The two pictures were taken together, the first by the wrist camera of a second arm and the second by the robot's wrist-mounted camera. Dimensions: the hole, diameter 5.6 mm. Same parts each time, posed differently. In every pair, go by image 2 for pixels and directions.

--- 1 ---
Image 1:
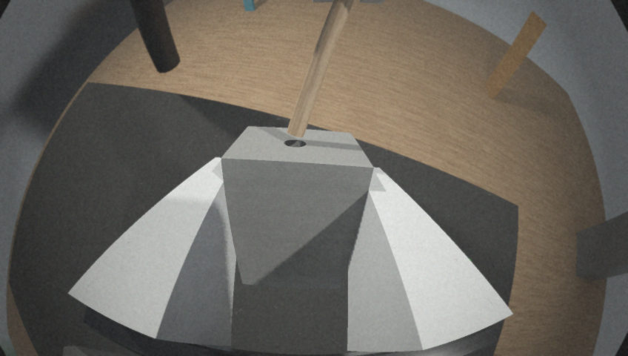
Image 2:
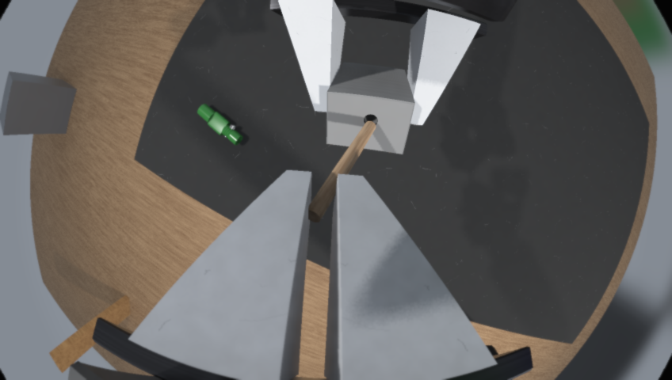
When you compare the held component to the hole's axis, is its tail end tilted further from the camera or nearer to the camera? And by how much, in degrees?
1° nearer
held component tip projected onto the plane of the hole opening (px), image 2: [370, 123]

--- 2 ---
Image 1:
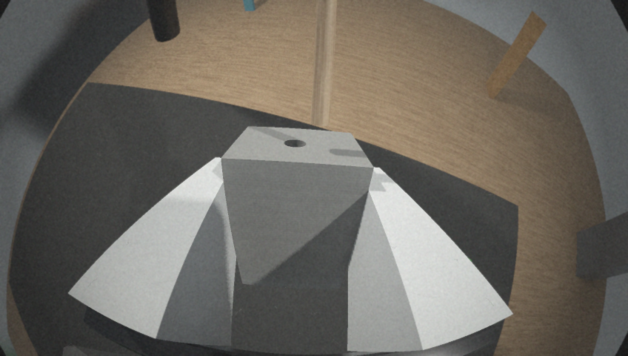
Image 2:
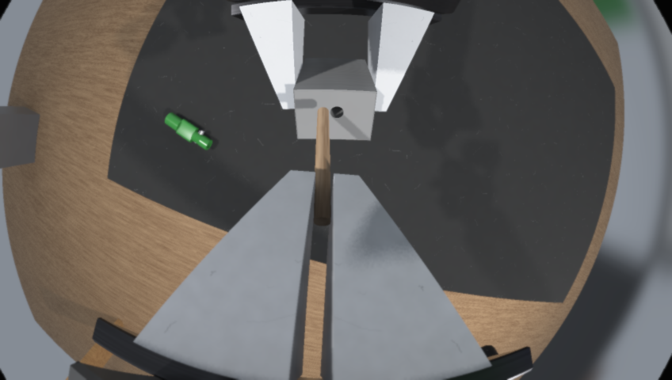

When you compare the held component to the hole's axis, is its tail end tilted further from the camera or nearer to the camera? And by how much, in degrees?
4° further
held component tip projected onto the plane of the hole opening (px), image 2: [323, 104]

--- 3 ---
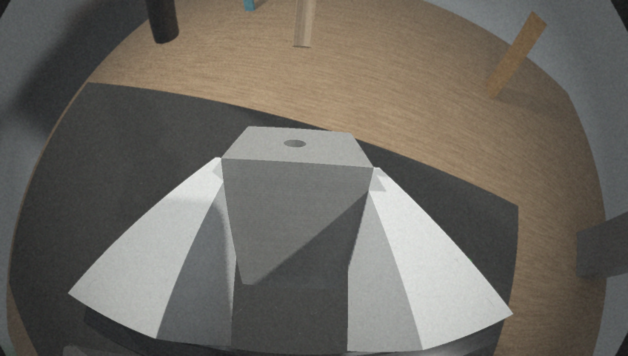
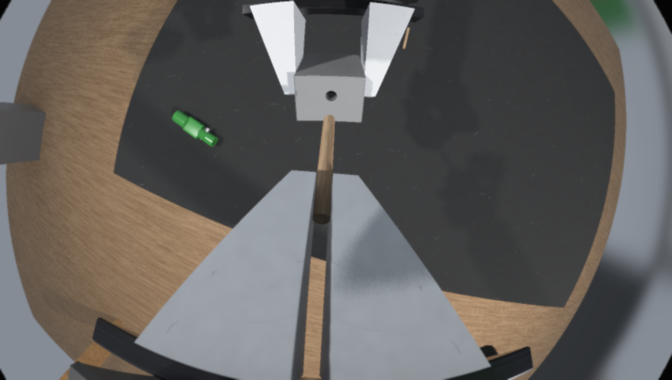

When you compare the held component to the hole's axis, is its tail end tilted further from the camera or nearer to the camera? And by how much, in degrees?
0°
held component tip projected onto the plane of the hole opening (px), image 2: [331, 96]
